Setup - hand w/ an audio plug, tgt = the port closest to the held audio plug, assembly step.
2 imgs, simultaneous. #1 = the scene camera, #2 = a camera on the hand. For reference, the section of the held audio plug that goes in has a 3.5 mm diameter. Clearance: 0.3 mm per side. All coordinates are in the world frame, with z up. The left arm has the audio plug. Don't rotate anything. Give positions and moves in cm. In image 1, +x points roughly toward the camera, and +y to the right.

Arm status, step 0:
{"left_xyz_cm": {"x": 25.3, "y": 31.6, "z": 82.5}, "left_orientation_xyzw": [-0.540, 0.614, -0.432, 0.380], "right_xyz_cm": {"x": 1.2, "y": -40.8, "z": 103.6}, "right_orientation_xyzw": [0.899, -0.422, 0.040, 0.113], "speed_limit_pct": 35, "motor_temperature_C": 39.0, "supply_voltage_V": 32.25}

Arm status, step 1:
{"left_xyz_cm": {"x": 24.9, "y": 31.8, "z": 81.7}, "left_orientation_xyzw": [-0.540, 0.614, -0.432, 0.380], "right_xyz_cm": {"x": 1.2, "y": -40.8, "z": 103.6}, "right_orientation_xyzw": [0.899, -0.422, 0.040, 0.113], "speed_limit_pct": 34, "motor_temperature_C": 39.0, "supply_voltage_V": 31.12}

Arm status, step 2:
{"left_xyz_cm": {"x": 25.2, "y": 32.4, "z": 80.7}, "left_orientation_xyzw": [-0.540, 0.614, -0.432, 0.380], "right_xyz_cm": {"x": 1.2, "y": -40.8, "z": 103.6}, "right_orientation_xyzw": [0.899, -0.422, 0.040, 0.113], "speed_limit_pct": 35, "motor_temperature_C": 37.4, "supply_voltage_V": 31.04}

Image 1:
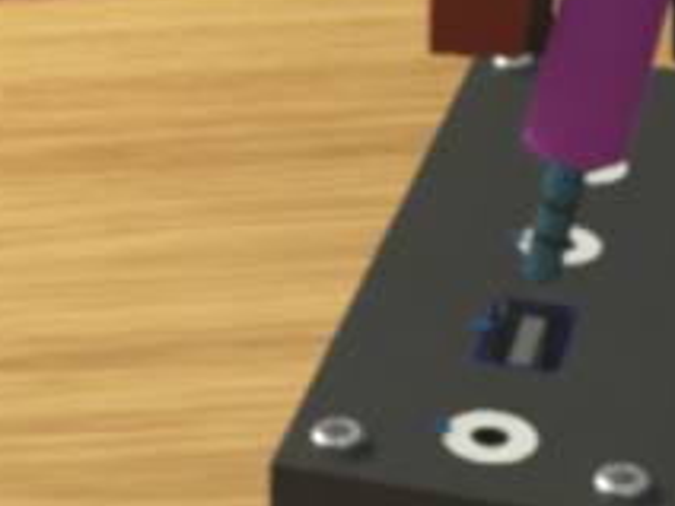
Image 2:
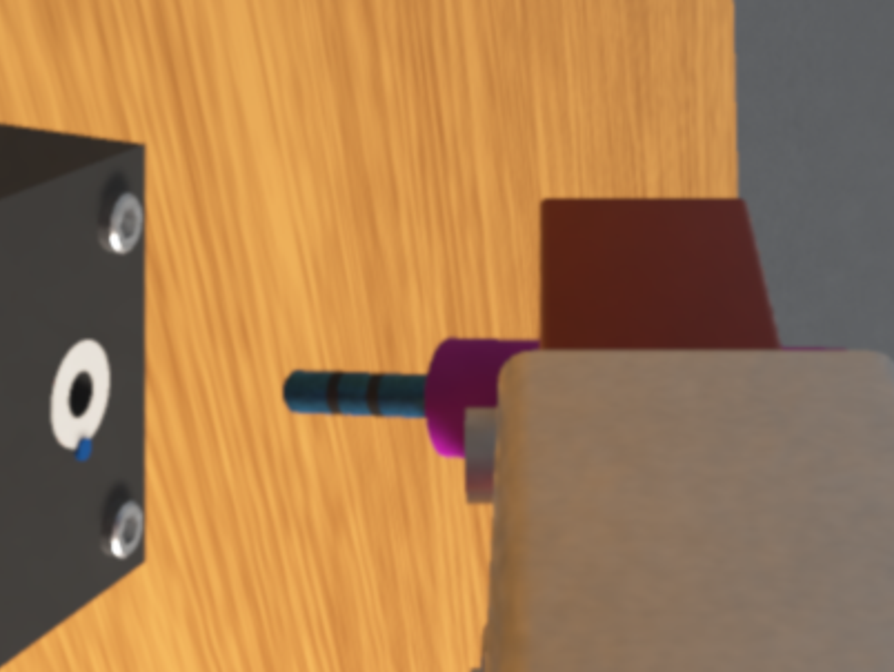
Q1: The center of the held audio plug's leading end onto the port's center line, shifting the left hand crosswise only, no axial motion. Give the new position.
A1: {"x": 25.0, "y": 32.1, "z": 80.7}

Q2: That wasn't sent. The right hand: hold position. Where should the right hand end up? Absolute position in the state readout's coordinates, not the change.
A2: {"x": 1.2, "y": -40.8, "z": 103.6}

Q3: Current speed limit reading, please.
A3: 35%

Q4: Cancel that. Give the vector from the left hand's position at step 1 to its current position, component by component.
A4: {"x": 0.3, "y": 0.6, "z": -1.0}
